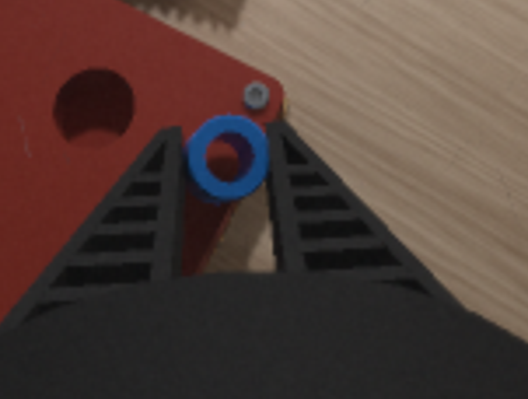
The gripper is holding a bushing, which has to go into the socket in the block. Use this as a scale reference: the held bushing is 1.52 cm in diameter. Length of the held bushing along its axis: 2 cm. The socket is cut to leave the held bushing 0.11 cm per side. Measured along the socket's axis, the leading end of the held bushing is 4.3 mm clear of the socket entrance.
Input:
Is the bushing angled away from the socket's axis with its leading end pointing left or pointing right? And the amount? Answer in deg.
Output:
10° left
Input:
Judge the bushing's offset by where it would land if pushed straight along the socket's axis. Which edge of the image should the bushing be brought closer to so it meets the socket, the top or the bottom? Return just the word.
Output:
top
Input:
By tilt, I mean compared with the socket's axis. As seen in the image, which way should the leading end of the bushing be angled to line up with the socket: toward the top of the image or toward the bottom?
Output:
bottom
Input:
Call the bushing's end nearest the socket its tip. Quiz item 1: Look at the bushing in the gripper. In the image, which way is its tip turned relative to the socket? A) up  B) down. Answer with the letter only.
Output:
A
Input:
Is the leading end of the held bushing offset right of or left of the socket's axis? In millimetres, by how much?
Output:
26.8 mm right
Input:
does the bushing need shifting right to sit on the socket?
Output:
no
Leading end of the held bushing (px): [217, 164]
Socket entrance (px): [94, 107]
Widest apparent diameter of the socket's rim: 86 px
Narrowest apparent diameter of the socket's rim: 78 px
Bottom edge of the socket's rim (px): [89, 149]
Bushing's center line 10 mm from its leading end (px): [223, 160]
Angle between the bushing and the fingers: 34°
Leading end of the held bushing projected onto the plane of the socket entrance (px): [218, 168]
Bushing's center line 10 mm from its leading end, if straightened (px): [214, 154]
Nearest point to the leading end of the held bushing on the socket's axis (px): [90, 102]
